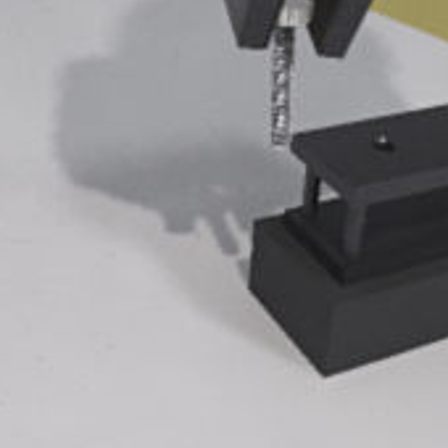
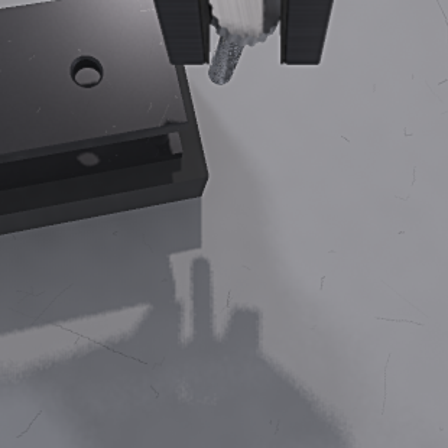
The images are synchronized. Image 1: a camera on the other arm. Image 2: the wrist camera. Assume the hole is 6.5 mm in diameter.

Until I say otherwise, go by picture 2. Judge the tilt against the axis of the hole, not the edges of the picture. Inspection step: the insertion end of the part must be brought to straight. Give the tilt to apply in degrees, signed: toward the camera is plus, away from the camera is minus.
2.3°

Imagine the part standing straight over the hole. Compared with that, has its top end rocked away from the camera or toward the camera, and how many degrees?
Toward the camera, 2.3 degrees.

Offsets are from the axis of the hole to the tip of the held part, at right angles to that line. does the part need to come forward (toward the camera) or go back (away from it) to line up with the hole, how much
forward, 2.2 mm

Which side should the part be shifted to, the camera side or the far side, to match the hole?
The camera side, 2.2 mm.

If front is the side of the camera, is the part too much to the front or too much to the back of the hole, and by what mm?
Too much to the back, 2.2 mm.

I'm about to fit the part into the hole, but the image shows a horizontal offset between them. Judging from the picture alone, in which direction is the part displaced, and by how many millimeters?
Right, 31.7 mm.

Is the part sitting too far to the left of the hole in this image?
No

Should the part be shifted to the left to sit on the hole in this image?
Yes
